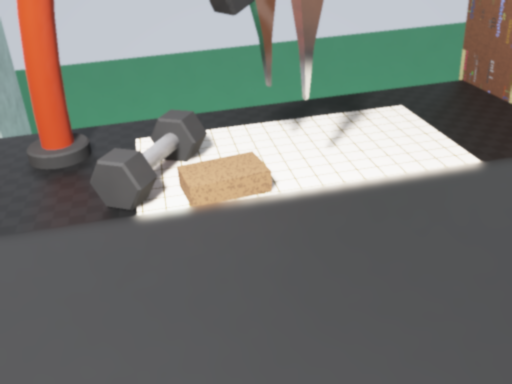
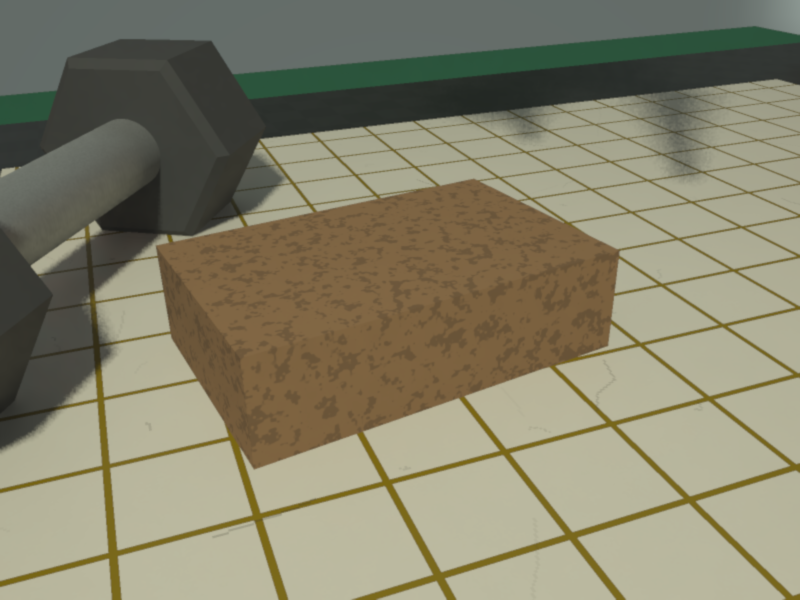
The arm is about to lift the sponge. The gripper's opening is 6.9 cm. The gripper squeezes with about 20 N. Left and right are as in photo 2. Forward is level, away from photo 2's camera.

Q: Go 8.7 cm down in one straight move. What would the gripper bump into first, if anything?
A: Nothing
